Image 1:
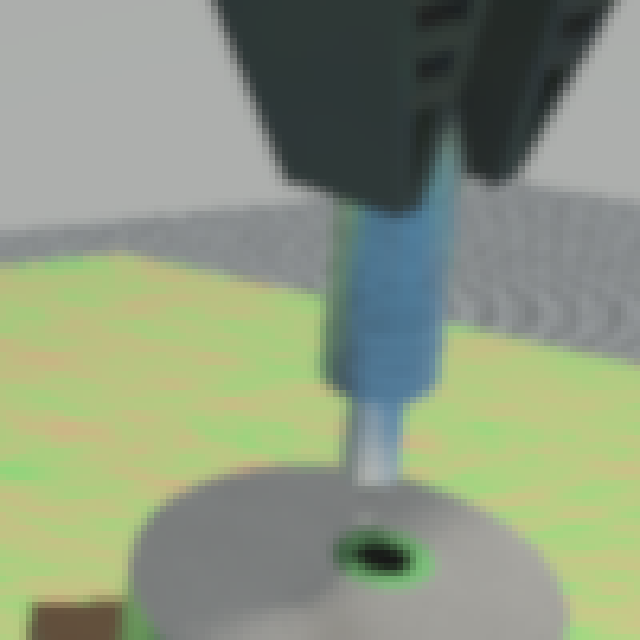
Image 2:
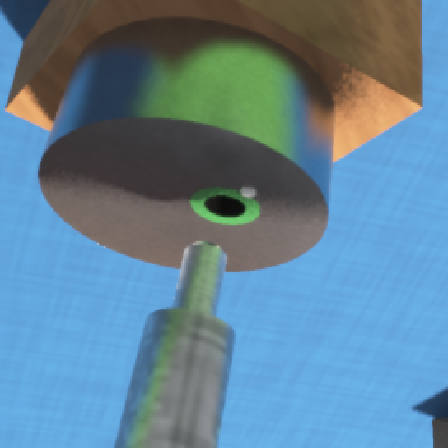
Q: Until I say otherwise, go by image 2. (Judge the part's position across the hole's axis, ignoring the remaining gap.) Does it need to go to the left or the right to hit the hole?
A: right
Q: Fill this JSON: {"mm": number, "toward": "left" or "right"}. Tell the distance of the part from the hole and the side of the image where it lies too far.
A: {"mm": 1, "toward": "left"}
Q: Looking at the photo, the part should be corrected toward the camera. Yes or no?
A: No
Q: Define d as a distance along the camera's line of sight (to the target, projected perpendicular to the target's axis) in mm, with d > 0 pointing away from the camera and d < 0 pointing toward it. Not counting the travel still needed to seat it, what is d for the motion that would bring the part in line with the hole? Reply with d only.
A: 2
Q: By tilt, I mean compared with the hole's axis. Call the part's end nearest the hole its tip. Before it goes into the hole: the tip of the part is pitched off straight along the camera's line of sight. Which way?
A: Away from the lens
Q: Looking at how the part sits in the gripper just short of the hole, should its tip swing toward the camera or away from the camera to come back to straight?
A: Its tip should swing 3° toward the camera.
